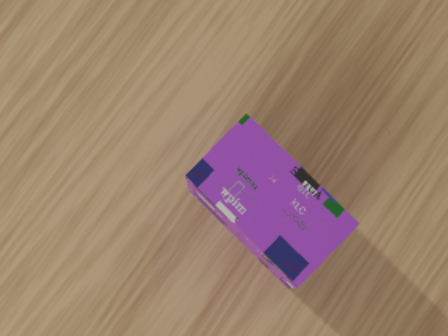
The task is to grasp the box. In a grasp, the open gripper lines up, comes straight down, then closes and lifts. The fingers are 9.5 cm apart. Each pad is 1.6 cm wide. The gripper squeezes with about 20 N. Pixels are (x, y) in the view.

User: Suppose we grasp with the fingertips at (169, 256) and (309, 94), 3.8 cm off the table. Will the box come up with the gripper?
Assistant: Yes.
